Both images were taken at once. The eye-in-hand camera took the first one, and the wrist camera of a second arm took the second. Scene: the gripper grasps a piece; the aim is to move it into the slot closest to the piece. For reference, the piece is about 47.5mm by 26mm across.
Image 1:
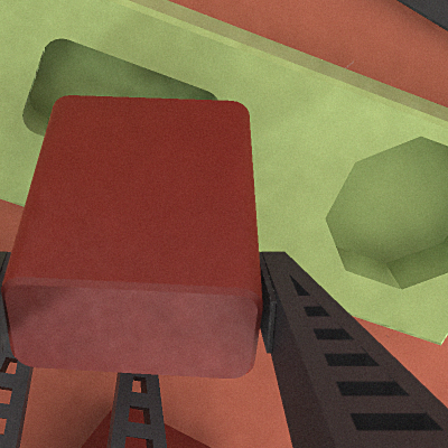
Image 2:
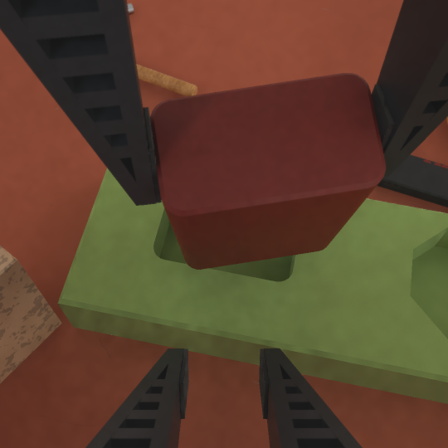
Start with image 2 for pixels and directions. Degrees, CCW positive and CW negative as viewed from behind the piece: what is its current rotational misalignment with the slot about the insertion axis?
21°
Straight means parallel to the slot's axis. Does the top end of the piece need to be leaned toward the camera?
No
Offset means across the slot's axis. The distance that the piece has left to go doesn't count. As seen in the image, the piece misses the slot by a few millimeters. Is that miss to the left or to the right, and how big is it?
To the right, 8.0 mm
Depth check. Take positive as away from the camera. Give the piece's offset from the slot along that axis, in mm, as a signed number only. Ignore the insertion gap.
-0.9
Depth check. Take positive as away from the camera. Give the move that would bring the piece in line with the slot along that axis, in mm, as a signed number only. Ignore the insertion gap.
+0.9
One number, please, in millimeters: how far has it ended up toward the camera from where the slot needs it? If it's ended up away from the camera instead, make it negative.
+0.9 mm
